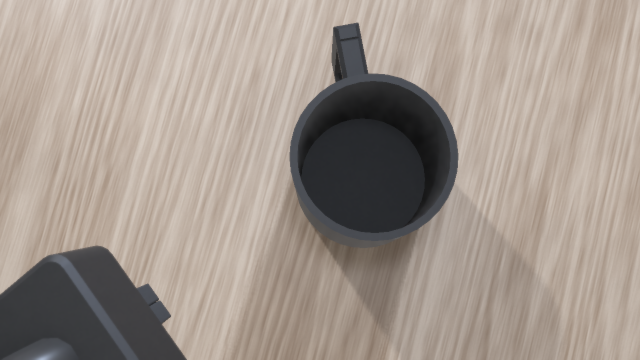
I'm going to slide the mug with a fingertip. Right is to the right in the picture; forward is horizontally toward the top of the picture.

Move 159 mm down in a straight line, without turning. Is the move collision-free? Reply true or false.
false
